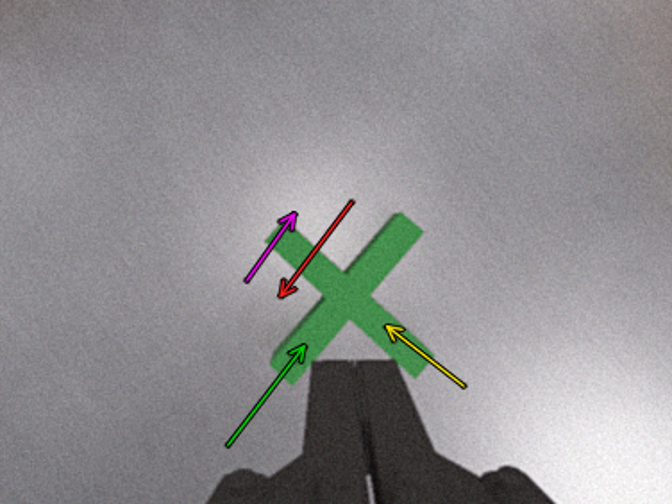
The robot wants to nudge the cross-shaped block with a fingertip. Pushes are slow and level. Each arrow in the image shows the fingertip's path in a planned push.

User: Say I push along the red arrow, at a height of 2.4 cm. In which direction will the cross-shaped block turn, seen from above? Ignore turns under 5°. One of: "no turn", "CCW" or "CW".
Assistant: CCW
